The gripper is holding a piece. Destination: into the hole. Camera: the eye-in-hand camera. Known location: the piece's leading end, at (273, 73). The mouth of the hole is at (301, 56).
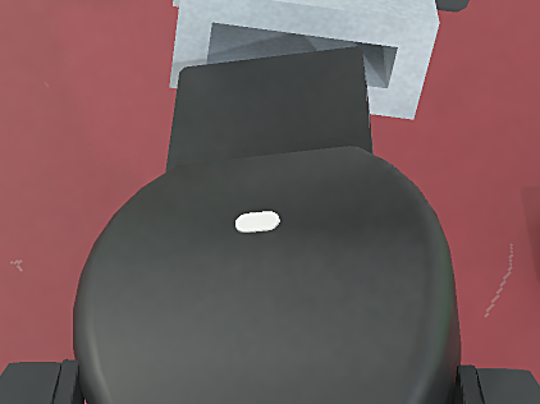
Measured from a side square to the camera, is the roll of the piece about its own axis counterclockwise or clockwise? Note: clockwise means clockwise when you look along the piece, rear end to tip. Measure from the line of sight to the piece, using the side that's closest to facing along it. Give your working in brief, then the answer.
Across its tip, its midline runs from (188, 83) to (359, 63)
Square to the camera, that would run from (187, 71) to (360, 75)
So it's rolled about 10° counterclockwise
Final answer: counterclockwise
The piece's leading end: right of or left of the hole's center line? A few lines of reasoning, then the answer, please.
Tip at (273, 73), hole at (301, 56)
Gap along the axis ≈ 3.4 mm
Pushed straight in, it lands at (273, 57)
Its miss has a component of 27.4 px left
Scale that way ≈ 8.15 px/mm
Offset = 27.4 / 8.15 = 3.4 mm
Final answer: left
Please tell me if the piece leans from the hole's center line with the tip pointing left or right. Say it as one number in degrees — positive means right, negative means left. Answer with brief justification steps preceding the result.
Tip at (273, 73)
30 mm back along its center line: (269, 256)
If it were straight, that would be at (268, 247)
The difference has a component of 1.1 px right
At about 10.25 px/mm, that's 1.1 / 10.25 = 0.1 mm
Its rear end leans asin(0.1 / 30) = 0° that way
Final answer: 0
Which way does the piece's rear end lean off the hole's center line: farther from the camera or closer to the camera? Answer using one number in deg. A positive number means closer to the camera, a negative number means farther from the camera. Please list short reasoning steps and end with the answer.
If it were straight, the piece would be seen about 34° from end-on
It's seen about 37° from end-on
Its rear end leans 37 - 34 = 3° farther from the camera, so its tip points closer to the camera
Final answer: -3
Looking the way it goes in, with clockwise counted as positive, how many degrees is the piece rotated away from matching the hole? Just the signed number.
-17
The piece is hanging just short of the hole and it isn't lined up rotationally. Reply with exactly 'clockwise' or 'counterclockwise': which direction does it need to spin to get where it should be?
clockwise
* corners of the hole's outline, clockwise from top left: (212, 22), (398, 47), (387, 88), (206, 64)
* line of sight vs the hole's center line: 33°
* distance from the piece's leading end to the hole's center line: 3.4 mm
